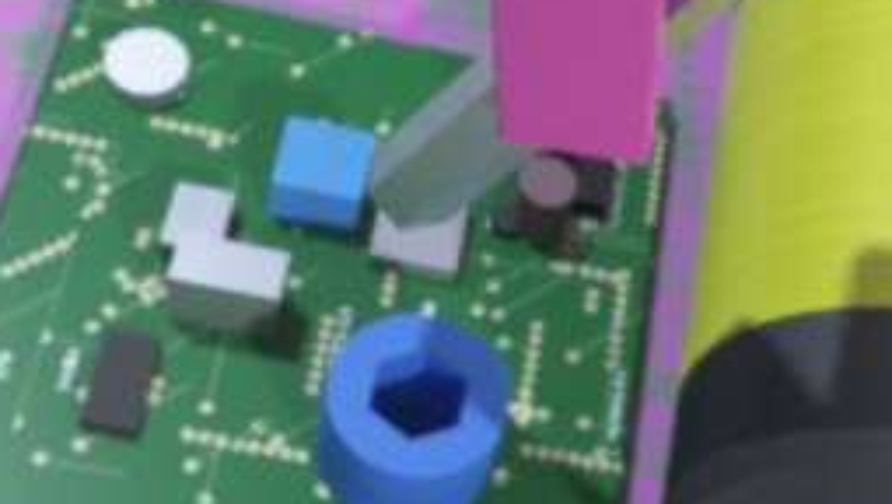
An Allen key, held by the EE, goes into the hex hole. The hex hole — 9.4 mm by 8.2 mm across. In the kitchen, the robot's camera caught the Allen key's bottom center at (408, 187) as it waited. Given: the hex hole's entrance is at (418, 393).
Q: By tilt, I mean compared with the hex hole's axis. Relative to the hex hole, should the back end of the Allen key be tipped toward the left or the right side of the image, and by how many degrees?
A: Toward the left side, 18 degrees
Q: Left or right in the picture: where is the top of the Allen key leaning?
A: Right
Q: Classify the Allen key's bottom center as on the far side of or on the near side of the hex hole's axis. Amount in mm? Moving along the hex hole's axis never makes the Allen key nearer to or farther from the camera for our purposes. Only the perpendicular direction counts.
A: far side, 11 mm
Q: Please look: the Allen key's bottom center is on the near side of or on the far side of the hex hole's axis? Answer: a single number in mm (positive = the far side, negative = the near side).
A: 11
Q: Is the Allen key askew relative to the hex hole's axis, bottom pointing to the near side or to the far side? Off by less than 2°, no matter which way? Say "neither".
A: far side
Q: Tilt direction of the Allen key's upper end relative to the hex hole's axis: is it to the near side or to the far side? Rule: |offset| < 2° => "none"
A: near side
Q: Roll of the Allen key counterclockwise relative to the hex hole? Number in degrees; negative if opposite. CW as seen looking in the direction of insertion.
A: 0
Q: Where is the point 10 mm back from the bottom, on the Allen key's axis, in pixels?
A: (457, 147)
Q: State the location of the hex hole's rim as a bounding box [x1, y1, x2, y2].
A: [369, 349, 467, 439]
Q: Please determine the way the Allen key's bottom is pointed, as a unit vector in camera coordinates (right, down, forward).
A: [-0.52, 0.36, 0.77]
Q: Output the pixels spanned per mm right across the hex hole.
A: 11.5
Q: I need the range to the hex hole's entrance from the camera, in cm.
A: 19.1 cm
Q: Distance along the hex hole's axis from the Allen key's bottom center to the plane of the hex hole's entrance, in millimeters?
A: 15 mm
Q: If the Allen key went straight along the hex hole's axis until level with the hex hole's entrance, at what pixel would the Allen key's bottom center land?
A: (387, 279)
